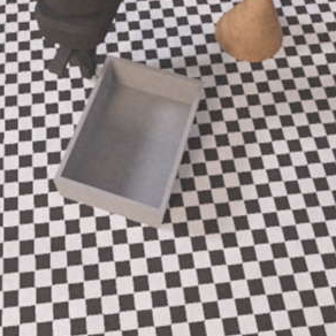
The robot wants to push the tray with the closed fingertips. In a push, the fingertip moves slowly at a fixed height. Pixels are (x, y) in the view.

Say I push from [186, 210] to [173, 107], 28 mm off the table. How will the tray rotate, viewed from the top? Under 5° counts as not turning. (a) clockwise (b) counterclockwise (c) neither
b
